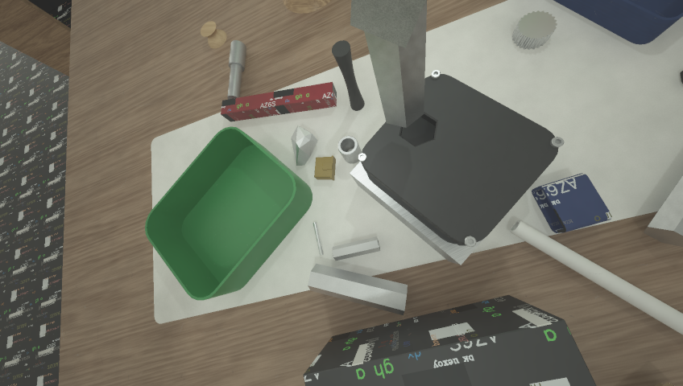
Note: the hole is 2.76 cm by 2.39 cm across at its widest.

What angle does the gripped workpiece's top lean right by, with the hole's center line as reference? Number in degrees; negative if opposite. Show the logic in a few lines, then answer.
Lower end at (403, 109)
30 mm back along its center line: (399, 76)
If it were straight, that would be at (403, 78)
The difference has a component of 4.5 px left
At about 1.95 px/mm, that's 4.5 / 1.95 = 2.3 mm
Its top leans asin(2.3 / 30) = 4° that way, so its lower end points right
Final answer: -4
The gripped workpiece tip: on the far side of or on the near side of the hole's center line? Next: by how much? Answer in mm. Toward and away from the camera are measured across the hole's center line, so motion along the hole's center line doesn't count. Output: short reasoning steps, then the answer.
Lower end at (403, 109), hole at (418, 128)
Gap along the axis ≈ 28.1 mm
Pushed straight in, it lands at (402, 129)
Its miss has a component of 2.0 px to the near side
Scale that way ≈ 1.23 px/mm
Offset = 2.0 / 1.23 = 1.6 mm
Final answer: Near side, 1.6 mm
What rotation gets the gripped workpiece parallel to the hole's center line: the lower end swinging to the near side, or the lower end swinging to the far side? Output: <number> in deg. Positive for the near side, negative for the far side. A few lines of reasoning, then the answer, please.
If it were straight, the gripped workpiece would be seen about 31° from end-on
It's seen about 34° from end-on
Its top leans 34 - 31 = 3° to the far side, so its lower end points to the near side
Final answer: -3
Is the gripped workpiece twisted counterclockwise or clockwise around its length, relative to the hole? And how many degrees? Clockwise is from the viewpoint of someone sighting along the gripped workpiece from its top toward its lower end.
Counterclockwise, 19°
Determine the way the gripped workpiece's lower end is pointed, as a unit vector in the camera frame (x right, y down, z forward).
[0.30, 0.26, 0.92]
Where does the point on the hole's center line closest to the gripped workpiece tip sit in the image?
(421, 107)
